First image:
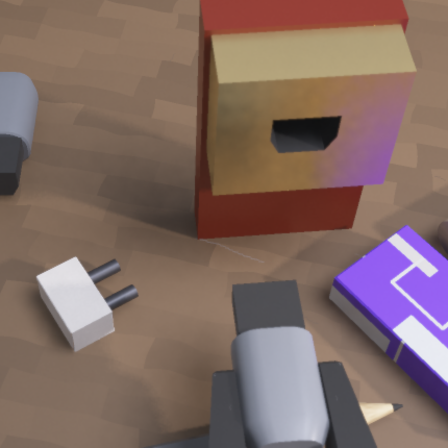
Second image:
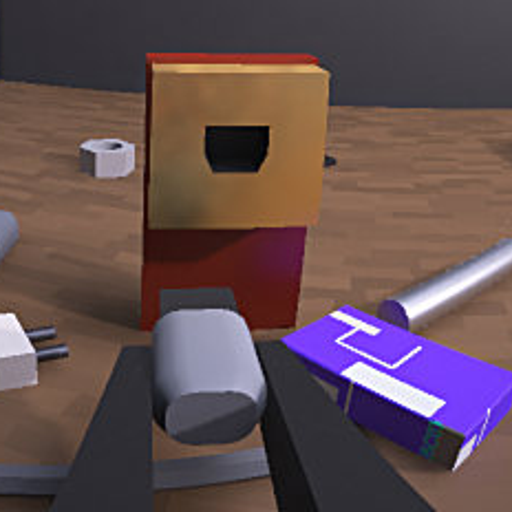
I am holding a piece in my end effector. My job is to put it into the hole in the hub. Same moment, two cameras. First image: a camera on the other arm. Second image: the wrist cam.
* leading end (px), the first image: (263, 295)
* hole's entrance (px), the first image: (304, 135)
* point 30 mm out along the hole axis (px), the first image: (323, 221)
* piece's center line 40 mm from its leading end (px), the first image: (283, 418)
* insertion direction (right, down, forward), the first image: [-0.09, -0.80, 0.60]
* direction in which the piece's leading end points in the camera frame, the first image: [-0.07, -0.75, 0.66]
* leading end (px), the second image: (195, 311)
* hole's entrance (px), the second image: (236, 149)
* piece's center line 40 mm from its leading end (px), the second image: (207, 392)
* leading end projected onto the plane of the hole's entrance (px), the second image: (188, 264)
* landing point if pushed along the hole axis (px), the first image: (250, 216)

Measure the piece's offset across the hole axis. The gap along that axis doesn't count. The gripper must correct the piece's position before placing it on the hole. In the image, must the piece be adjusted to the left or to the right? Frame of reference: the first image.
To the right

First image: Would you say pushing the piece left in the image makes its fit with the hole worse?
Yes

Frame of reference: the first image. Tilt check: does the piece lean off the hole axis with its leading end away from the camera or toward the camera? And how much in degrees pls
away, 5°

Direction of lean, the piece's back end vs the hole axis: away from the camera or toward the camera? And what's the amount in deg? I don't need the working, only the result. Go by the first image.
toward, 5°

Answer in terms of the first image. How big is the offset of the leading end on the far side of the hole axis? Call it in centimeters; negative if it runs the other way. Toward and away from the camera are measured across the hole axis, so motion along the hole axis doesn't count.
3.46

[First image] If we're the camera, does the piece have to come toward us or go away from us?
toward us
